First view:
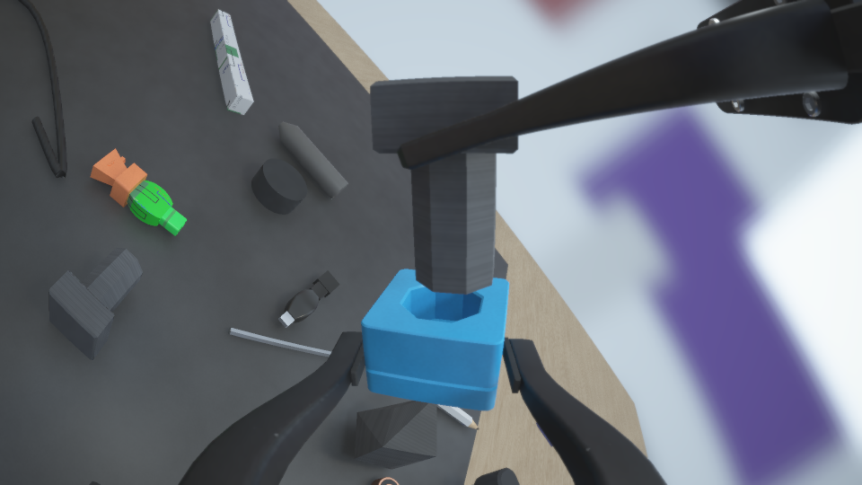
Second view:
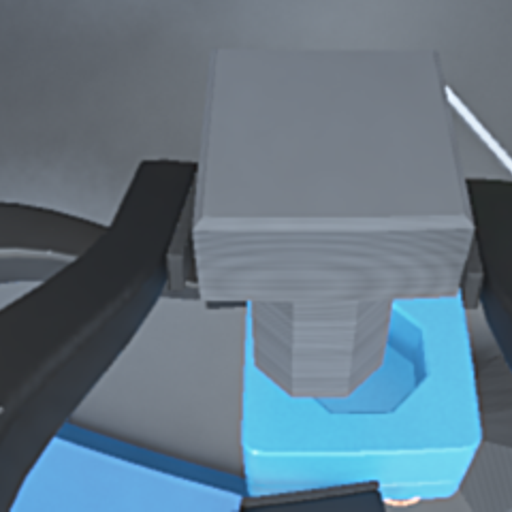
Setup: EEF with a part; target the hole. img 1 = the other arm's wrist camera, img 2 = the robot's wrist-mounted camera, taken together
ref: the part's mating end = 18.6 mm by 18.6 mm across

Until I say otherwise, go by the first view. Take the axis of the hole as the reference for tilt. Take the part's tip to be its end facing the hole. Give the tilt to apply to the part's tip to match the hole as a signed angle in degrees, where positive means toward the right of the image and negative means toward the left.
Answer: -2°
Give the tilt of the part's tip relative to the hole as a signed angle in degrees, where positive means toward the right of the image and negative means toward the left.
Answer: +2°
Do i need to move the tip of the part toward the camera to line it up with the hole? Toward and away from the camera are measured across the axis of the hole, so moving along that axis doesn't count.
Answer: no
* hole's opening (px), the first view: (442, 299)
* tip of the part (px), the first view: (455, 276)
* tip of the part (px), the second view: (317, 343)
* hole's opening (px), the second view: (358, 352)
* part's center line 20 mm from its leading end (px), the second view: (322, 266)
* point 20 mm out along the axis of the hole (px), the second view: (367, 287)
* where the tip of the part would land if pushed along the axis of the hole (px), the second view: (315, 376)
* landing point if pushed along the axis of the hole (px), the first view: (454, 314)
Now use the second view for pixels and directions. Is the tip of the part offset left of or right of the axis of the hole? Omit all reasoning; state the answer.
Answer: left
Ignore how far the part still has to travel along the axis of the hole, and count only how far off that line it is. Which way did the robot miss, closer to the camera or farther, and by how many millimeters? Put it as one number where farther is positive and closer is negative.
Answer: -5.2 mm
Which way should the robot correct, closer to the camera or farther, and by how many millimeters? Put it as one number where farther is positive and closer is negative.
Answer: +5.2 mm
